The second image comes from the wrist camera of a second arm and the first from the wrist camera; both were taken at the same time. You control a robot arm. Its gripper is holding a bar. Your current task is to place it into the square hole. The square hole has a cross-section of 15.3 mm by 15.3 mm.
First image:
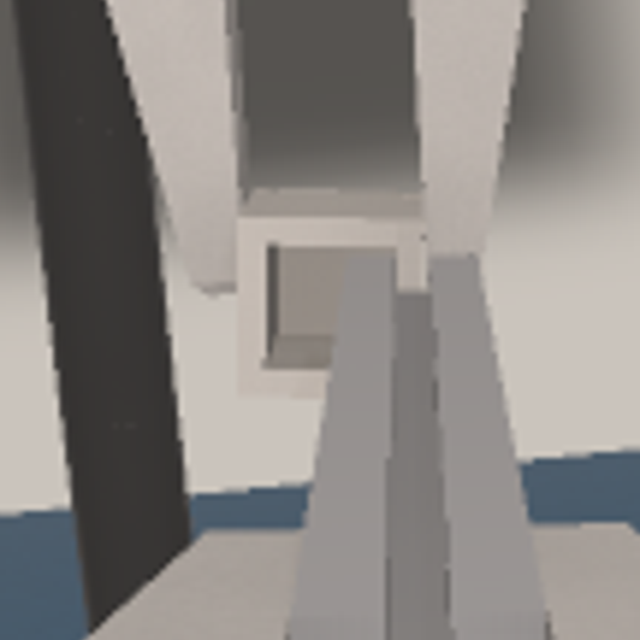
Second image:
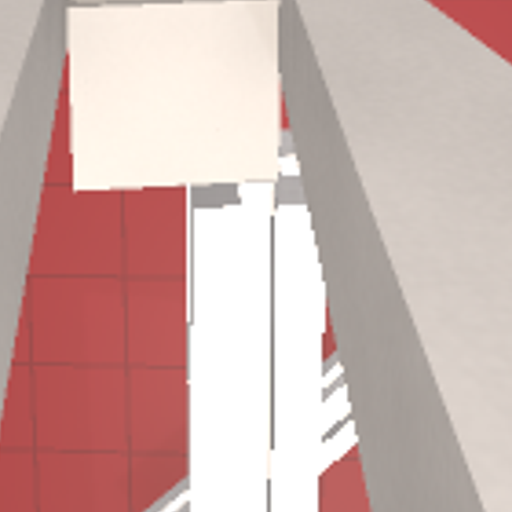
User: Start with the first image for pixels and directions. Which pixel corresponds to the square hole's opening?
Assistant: (330, 309)

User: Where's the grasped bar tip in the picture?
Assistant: (413, 317)

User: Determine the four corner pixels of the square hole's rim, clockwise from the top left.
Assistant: (266, 244), (395, 247), (393, 372), (265, 369)

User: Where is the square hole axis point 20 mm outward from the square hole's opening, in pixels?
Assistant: (322, 346)

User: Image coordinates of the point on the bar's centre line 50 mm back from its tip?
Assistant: (416, 455)

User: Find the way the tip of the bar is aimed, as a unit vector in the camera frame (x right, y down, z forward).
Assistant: [-0.01, -0.21, 0.98]

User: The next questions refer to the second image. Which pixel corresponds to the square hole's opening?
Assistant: (167, 131)

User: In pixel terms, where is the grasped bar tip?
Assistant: (251, 166)

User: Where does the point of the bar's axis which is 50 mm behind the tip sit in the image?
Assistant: (248, 505)

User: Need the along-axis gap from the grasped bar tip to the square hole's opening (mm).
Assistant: 5.0 mm

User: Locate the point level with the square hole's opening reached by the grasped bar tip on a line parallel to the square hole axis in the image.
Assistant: (251, 128)

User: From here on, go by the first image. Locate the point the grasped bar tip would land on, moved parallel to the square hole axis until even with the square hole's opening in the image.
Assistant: (413, 308)

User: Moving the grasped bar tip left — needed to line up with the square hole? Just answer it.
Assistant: yes

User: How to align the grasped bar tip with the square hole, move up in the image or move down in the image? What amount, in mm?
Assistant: 0.0 mm

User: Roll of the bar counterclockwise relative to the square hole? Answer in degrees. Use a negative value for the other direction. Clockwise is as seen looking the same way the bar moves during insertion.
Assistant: 2

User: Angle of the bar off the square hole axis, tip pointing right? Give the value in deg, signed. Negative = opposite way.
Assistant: 0

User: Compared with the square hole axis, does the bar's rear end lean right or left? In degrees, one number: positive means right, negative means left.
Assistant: 0

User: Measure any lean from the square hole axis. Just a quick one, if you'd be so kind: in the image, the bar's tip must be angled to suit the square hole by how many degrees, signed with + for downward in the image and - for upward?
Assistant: +2°

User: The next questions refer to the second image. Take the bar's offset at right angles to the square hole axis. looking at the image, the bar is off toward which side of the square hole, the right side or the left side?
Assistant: the right side
